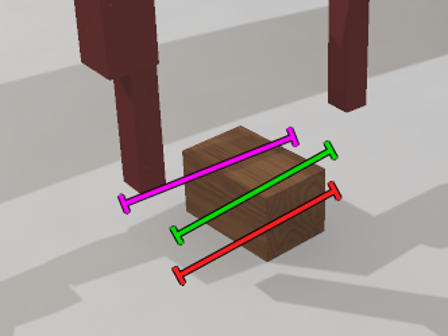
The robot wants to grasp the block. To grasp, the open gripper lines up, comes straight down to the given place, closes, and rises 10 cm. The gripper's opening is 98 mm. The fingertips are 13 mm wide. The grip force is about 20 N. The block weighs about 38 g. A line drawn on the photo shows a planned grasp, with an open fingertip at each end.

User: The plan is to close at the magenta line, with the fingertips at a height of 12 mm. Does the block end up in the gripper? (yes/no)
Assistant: no
